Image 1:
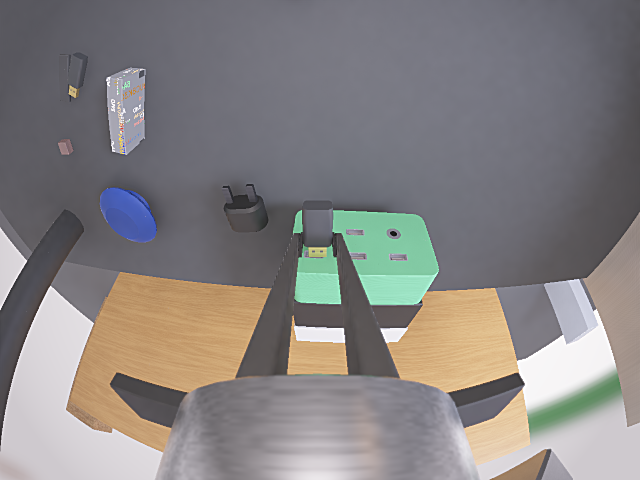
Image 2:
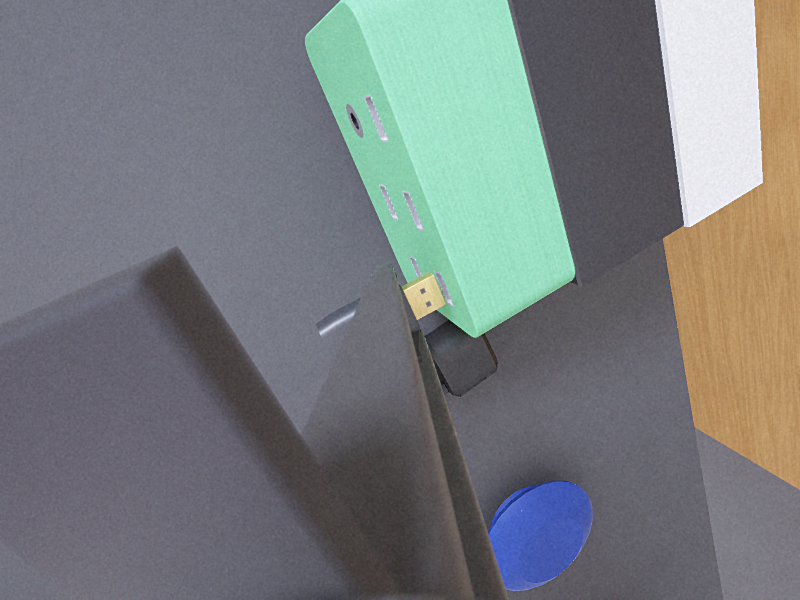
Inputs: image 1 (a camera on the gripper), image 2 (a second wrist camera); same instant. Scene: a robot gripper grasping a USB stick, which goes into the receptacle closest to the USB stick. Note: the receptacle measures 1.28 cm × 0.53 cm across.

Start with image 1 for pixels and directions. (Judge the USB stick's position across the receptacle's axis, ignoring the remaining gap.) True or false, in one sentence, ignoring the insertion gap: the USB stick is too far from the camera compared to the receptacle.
False, it is not too far from the camera.

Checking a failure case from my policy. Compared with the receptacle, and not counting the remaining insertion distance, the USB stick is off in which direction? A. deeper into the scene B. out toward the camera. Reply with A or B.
B

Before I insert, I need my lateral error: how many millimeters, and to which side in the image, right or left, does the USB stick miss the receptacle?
2.5 mm, right

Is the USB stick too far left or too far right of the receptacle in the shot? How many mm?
Right, 2.5 mm

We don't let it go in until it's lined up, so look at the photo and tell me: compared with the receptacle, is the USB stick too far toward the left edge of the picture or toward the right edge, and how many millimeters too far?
Toward the right edge, 2.5 mm

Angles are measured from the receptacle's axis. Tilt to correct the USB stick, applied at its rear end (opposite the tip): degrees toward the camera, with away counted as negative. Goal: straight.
3°

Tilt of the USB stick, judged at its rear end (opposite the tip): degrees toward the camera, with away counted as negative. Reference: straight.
-3°
